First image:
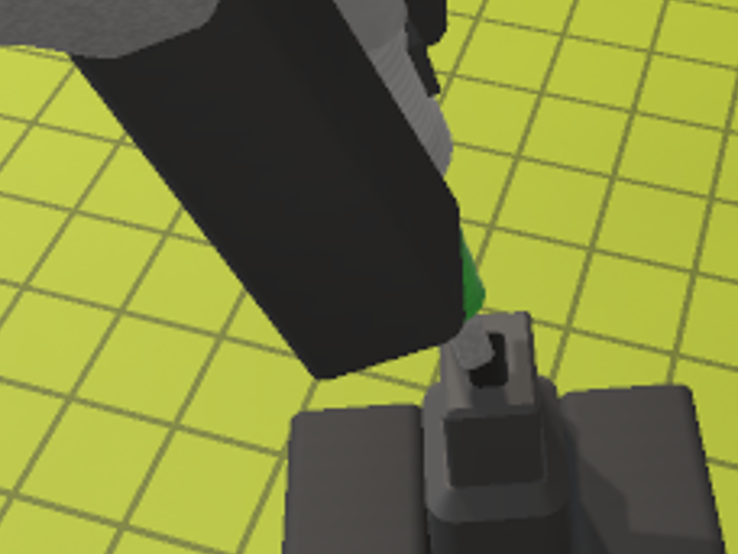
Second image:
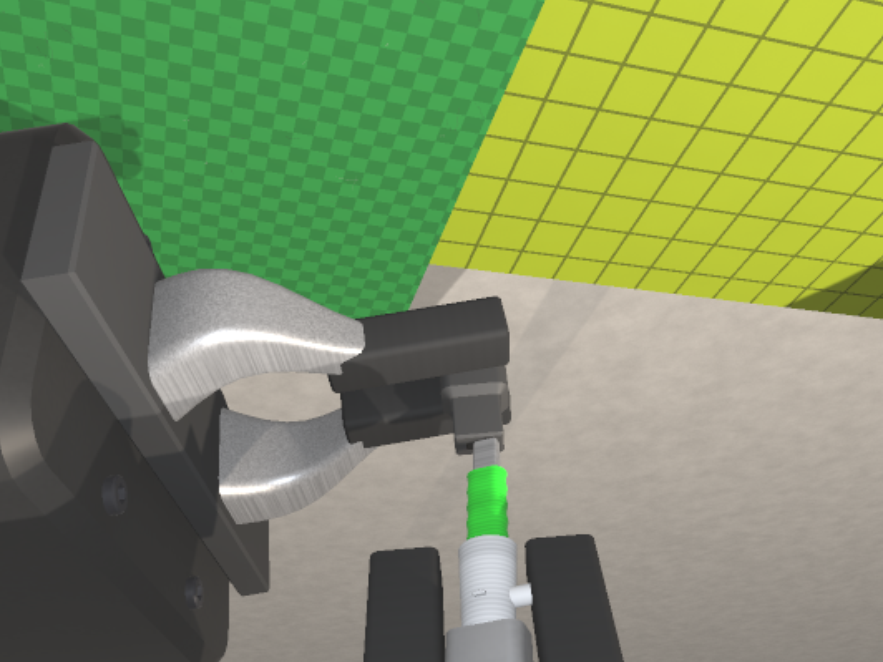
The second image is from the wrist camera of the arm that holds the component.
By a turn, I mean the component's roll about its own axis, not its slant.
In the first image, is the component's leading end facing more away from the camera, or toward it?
Away
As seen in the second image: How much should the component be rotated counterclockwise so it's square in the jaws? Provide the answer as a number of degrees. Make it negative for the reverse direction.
-18
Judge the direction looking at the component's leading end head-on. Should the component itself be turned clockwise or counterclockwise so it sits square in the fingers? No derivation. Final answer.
Counterclockwise
